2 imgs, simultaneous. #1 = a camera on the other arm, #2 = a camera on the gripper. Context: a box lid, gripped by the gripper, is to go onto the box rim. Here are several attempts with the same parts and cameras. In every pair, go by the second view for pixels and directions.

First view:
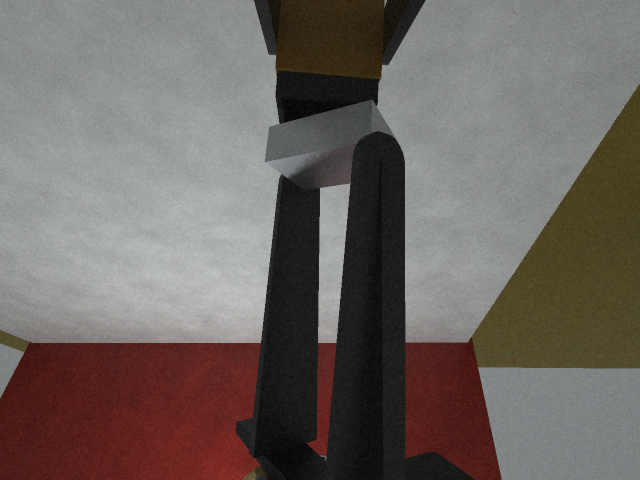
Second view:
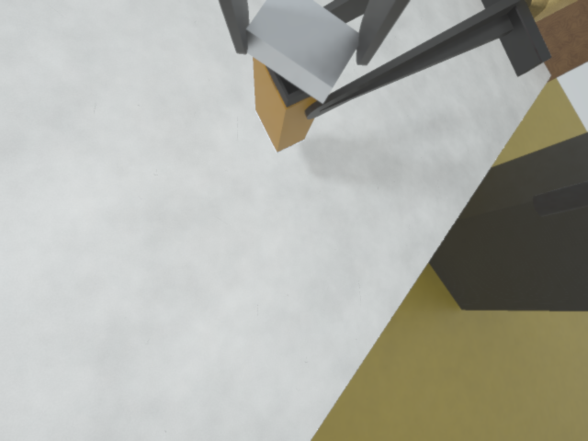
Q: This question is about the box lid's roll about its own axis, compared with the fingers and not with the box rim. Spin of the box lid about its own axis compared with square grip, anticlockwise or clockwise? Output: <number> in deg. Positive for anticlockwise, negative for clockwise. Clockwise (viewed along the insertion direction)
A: -26
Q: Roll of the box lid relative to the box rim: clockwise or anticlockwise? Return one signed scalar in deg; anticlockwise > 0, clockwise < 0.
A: 32

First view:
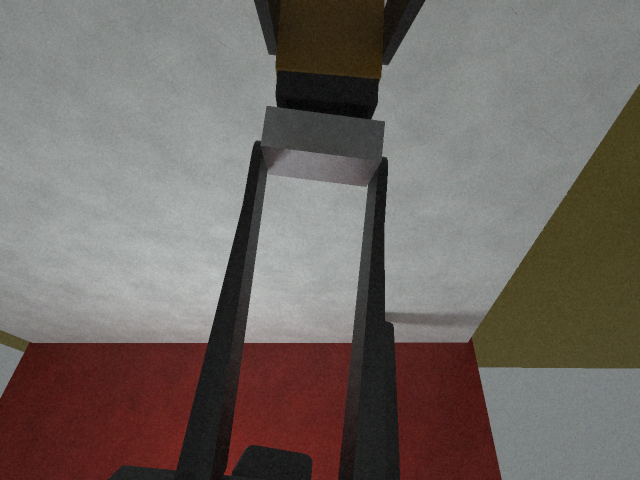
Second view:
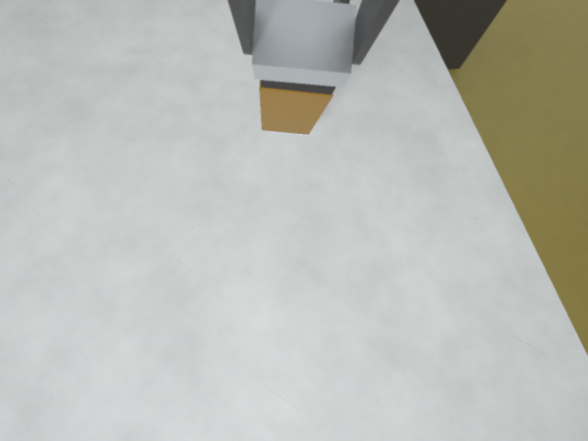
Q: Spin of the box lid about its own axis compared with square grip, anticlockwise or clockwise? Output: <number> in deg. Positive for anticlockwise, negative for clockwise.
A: 0
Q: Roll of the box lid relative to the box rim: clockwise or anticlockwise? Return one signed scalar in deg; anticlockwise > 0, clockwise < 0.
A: 0

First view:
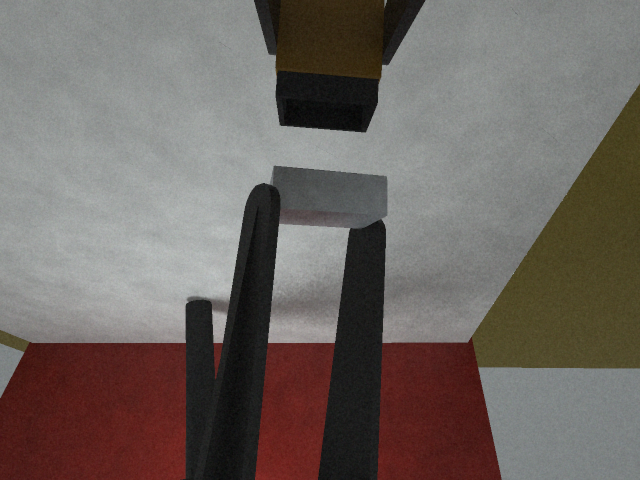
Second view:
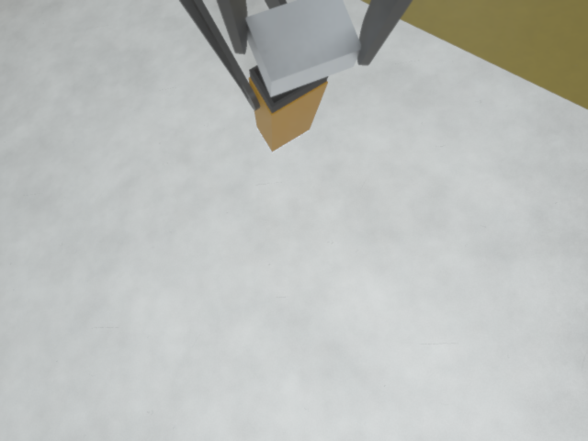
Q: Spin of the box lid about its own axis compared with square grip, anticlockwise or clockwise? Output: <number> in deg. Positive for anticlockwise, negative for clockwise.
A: 27
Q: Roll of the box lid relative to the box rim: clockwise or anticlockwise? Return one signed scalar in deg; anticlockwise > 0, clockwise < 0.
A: -9

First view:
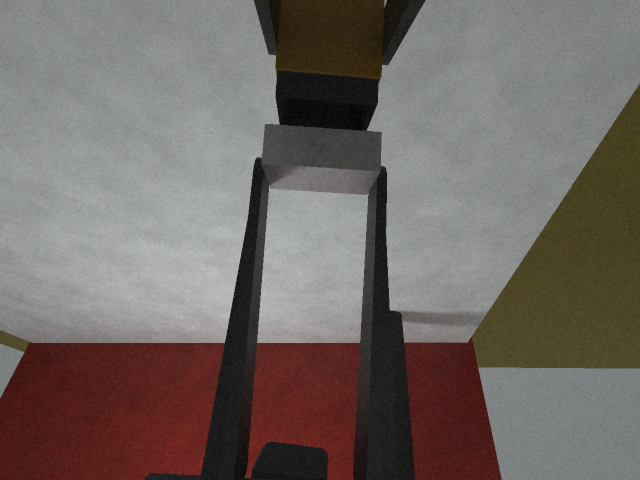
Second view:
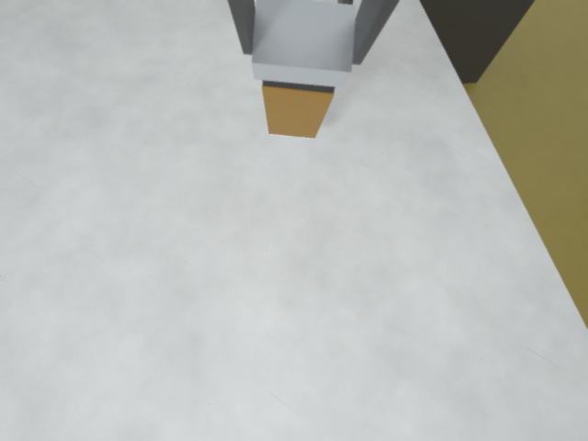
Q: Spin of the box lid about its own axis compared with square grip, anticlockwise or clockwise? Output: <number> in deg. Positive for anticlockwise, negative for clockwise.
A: 0
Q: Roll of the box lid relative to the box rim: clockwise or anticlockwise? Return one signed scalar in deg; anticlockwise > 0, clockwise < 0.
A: 1
